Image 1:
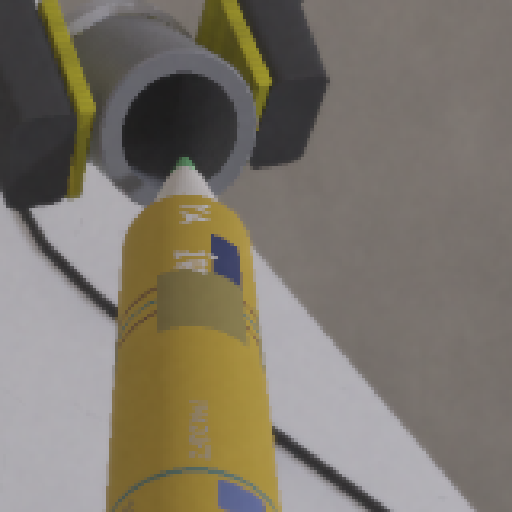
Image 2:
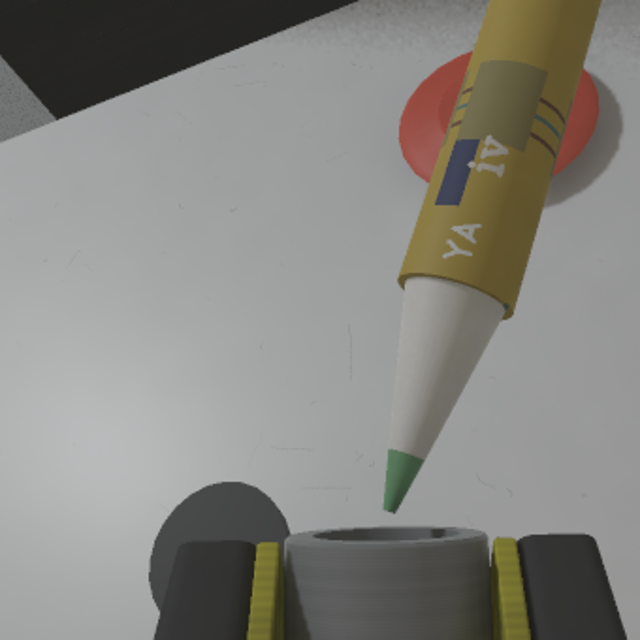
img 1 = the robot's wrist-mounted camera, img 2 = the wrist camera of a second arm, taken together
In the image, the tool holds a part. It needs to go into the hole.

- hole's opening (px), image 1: [180, 132]
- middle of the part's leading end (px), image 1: [184, 162]
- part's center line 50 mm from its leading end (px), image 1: [189, 360]
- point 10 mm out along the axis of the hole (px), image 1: [206, 153]
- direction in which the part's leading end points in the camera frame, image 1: [-0.01, -0.43, 0.90]
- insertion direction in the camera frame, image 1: [-0.34, -0.32, 0.89]
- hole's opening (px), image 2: [386, 534]
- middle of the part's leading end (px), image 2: [389, 511]
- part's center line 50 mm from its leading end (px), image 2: [505, 132]
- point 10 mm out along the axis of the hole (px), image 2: [384, 440]
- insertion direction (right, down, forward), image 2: [0.02, 0.97, -0.24]
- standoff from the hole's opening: 2.1 mm
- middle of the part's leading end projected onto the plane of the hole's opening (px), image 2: [389, 531]
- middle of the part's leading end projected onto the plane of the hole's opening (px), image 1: [179, 157]
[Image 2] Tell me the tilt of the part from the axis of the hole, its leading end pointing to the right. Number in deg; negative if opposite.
-19
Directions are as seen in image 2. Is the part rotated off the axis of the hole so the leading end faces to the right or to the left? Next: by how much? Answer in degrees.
left, 19 degrees
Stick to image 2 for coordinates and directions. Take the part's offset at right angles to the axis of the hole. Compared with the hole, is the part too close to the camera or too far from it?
Too far
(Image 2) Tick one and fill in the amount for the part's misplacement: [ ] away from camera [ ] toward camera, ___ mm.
Away from camera, 3.4 mm
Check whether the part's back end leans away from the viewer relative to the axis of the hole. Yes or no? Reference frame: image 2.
yes
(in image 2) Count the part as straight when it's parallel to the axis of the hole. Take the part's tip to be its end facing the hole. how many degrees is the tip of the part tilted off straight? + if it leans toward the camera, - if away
+5°
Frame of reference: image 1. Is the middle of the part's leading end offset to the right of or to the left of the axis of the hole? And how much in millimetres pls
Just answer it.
left, 0.2 mm
